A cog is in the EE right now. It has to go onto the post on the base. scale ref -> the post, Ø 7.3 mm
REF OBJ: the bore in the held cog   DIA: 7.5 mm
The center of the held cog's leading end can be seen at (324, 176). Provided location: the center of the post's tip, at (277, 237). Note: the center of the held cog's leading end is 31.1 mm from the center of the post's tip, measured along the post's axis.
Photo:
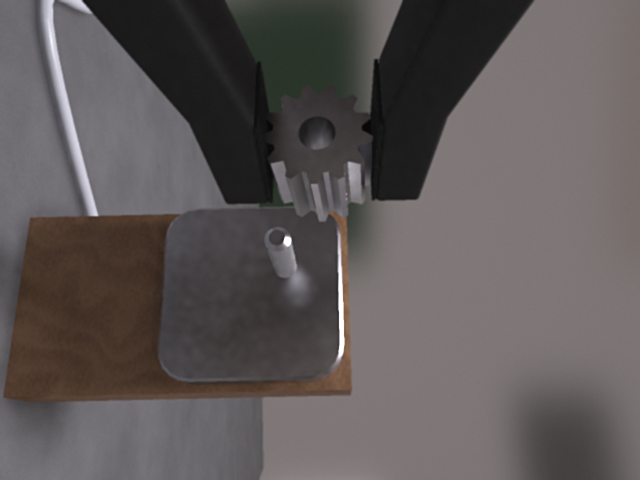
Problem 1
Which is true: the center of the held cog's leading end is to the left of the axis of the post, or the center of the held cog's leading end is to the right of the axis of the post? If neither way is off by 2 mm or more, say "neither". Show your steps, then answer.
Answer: Leading end at (324, 176), post at (277, 237)
Gap along the axis ≈ 31.1 mm
Pushed straight on, it lands at (326, 223)
Its miss has a component of 51.2 px right
Scale that way ≈ 3.59 px/mm
Offset = 51.2 / 3.59 = 14.3 mm
Answer: right
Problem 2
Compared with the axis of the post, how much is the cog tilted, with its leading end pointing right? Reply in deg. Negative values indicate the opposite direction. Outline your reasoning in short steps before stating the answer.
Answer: Leading end at (324, 176)
20 mm back along its center line: (317, 133)
If it were straight, that would be at (322, 133)
The difference has a component of 5.2 px left
At about 4.96 px/mm, that's 5.2 / 4.96 = 1.0 mm
Its rear end leans asin(1.0 / 20) = 3° that way, so its leading end points right
Answer: 3
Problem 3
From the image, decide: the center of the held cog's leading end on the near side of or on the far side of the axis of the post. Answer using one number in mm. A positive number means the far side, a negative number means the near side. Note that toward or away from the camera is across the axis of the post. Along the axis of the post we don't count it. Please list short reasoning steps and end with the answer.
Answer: Leading end at (324, 176), post at (277, 237)
Gap along the axis ≈ 31.1 mm
Pushed straight on, it lands at (326, 223)
Its miss has a component of 6.6 px to the far side
Scale that way ≈ 3.37 px/mm
Offset = 6.6 / 3.37 = 2.0 mm
Answer: 2.0
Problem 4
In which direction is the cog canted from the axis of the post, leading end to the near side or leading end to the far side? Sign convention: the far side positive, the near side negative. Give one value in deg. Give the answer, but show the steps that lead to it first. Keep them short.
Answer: If it were straight, the cog would be seen about 25° from end-on
It's seen about 26° from end-on
Its rear end leans 26 - 25 = 1° to the far side, so its leading end points to the near side
Answer: -1
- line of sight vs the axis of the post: 20 degrees
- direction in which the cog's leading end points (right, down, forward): [0.07, 0.34, 0.94]
